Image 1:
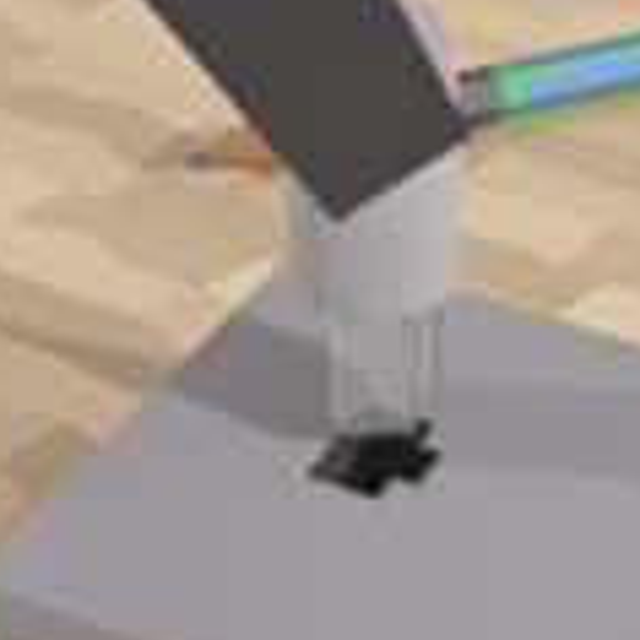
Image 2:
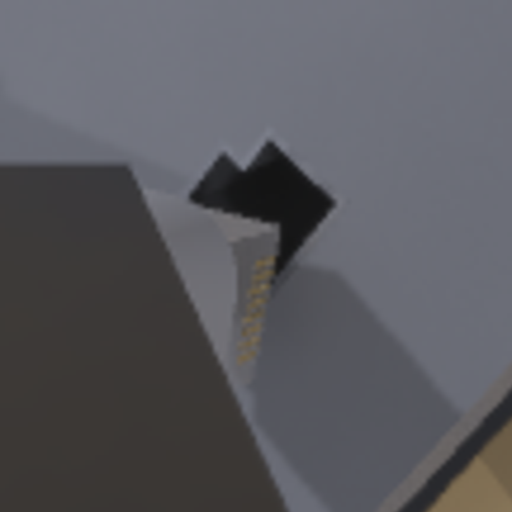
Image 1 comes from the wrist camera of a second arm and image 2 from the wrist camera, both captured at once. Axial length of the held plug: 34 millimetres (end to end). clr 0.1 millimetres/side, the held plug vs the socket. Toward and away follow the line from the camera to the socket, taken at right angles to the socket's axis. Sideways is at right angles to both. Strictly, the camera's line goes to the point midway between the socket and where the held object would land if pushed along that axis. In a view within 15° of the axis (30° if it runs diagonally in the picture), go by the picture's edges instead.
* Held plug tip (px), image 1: (371, 388)
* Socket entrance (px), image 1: (371, 450)
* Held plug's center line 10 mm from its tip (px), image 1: (370, 297)
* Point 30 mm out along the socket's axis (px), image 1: (387, 141)
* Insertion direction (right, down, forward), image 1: [-0.09, 0.87, 0.49]
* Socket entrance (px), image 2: (256, 229)
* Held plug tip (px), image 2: (225, 293)
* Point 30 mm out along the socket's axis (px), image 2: (33, 324)
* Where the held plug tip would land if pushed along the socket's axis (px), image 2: (246, 283)
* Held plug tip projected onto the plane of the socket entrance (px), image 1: (369, 419)
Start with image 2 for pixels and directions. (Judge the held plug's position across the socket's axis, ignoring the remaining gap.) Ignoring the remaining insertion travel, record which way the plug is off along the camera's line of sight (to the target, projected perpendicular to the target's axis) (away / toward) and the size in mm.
Away, 2.6 mm
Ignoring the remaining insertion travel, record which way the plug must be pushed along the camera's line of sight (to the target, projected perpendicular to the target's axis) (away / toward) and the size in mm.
Toward, 2.6 mm
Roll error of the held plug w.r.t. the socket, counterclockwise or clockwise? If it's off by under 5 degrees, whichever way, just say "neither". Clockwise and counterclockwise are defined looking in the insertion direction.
Counterclockwise
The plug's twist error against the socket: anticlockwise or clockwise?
The twist error is anticlockwise.
